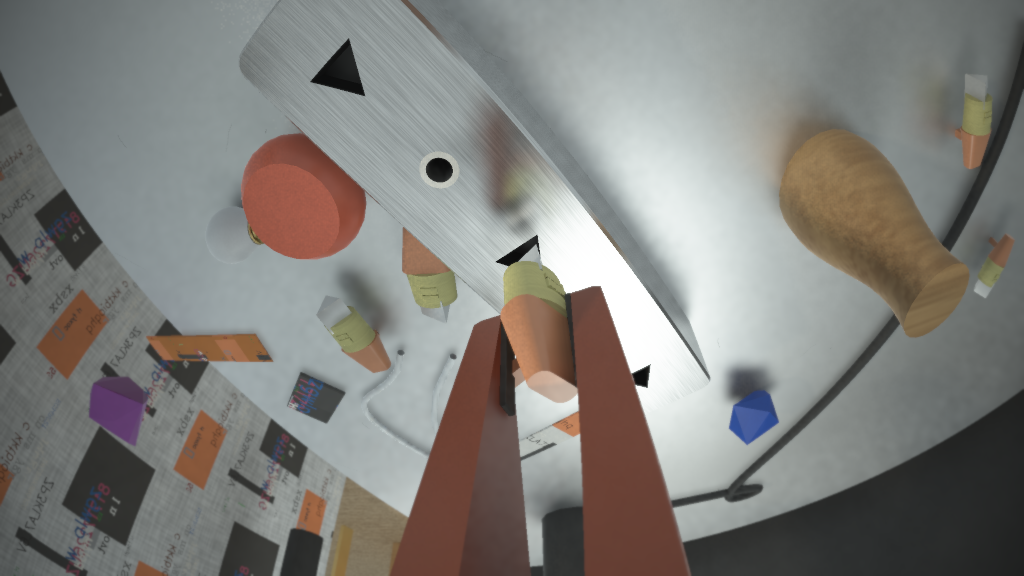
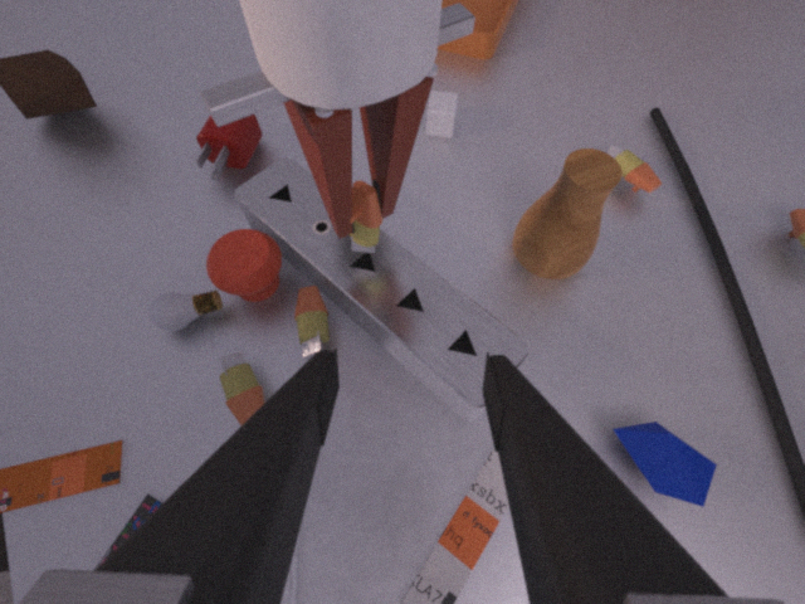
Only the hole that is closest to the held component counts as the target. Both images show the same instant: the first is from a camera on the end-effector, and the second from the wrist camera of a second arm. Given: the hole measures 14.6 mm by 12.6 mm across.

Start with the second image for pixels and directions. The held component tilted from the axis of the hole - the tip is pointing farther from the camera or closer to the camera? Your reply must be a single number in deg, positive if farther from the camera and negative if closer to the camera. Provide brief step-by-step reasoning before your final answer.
Tip at (364, 247)
30 mm back along its center line: (364, 204)
If it were straight, that would be at (358, 208)
The difference has a component of 4.2 px farther from the camera
At about 1.74 px/mm, that's 4.2 / 1.74 = 2.4 mm
Its rear end leans asin(2.4 / 30) = 5° that way, so its tip points closer to the camera
Final answer: -5
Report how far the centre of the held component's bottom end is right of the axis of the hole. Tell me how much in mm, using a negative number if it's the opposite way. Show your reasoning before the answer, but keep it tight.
Tip at (364, 247), hole at (364, 262)
Gap along the axis ≈ 8.8 mm
Pushed straight in, it lands at (365, 256)
Its miss has a component of 1.7 px right
Scale that way ≈ 1.89 px/mm
Offset = 1.7 / 1.89 = 0.9 mm
Final answer: 0.9
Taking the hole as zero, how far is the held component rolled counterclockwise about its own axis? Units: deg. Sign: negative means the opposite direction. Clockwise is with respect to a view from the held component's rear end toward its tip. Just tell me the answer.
8
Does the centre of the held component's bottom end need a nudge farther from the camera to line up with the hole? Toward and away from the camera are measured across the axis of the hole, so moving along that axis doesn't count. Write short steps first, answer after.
The second image: tip at (364, 247), hole at (364, 262)
The first image: tip at (529, 266), hole at (525, 258)
Let g be the gap along the axis, d the offset away from the second image's camera, and s the offset to the right in the second image
s ≈ 0.9 mm
In the second image it looks 7.9 mm out along the axis: 0.54 g + 0.84 d = 7.9
In the first image it looks 2.1 mm out along the axis: 0.59 g - 0.81 d + 0.01 s = 2.1
Solving: g = 8.7 mm, d = 3.8 mm
Final answer: no
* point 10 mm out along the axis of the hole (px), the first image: (525, 281)
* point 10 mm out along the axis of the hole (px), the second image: (362, 252)
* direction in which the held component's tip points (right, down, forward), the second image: [-0.08, 0.53, 0.84]
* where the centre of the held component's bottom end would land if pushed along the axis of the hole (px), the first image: (528, 247)
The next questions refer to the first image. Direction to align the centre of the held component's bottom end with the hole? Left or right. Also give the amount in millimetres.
1.0 mm left
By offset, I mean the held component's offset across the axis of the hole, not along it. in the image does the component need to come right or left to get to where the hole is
left
